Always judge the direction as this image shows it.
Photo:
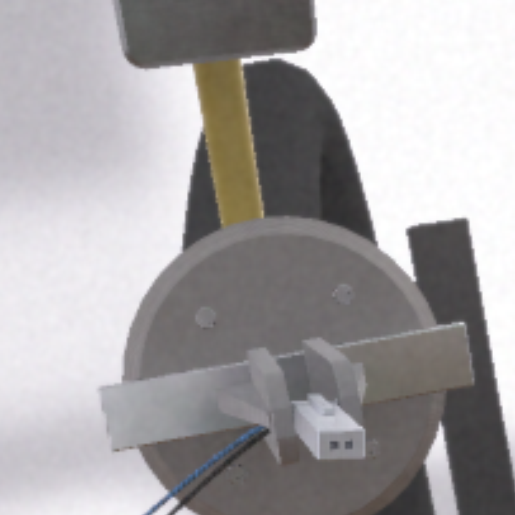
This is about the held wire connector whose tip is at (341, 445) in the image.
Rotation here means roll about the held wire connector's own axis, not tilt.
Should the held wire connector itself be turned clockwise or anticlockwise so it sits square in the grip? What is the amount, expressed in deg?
9.5° anticlockwise
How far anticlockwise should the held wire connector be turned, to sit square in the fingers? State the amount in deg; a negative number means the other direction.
9.5
